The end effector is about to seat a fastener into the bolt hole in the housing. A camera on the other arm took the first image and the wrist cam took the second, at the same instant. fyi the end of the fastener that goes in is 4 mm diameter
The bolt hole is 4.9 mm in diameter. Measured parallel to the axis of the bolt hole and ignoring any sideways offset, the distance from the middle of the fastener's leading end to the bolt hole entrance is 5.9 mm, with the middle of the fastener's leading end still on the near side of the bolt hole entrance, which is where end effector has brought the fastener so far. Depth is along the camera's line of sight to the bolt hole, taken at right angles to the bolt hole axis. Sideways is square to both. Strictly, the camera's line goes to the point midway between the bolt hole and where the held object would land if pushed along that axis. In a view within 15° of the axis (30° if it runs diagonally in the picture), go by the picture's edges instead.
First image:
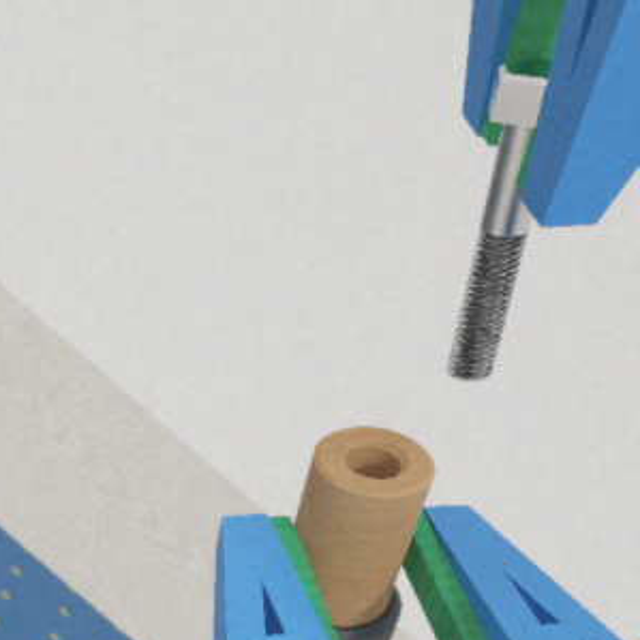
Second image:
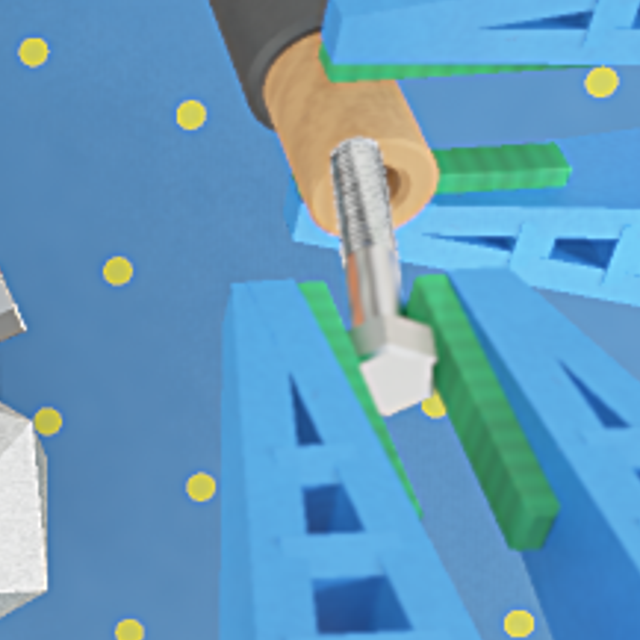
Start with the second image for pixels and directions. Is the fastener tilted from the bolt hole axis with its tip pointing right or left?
right

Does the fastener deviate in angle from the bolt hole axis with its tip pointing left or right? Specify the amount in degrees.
9° right

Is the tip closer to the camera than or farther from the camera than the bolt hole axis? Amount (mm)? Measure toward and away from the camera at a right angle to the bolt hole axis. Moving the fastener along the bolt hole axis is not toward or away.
9.6 mm closer

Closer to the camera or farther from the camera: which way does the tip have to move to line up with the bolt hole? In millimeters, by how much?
9.6 mm farther

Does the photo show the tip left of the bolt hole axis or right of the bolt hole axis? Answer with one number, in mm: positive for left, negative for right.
0.1
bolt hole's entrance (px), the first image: (374, 458)
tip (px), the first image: (468, 372)
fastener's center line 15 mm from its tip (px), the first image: (507, 212)
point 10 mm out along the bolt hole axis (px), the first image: (403, 368)
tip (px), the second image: (355, 156)
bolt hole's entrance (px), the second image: (373, 192)
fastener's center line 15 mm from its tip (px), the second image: (372, 277)
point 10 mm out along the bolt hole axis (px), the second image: (405, 265)
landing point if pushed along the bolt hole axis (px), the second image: (337, 114)
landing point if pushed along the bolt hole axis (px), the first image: (449, 424)
